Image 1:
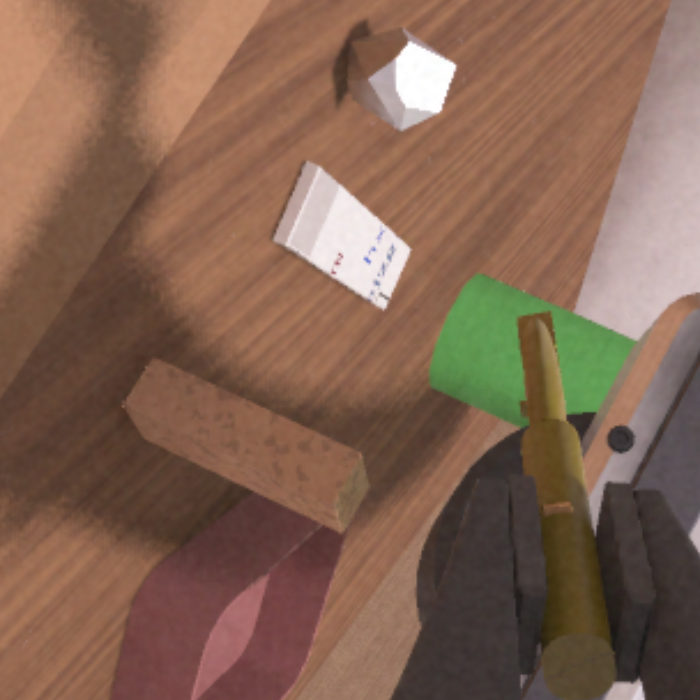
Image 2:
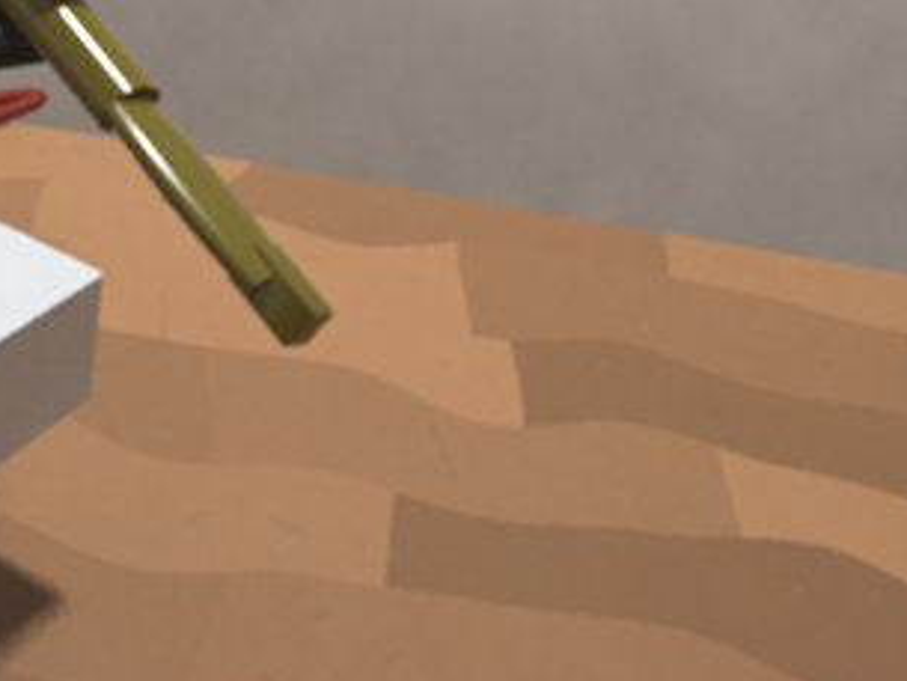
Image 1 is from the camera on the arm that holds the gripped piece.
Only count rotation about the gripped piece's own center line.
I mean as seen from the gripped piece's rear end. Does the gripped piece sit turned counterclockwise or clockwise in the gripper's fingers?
counterclockwise
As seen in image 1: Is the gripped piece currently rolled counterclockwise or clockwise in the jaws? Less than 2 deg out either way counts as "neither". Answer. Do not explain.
counterclockwise
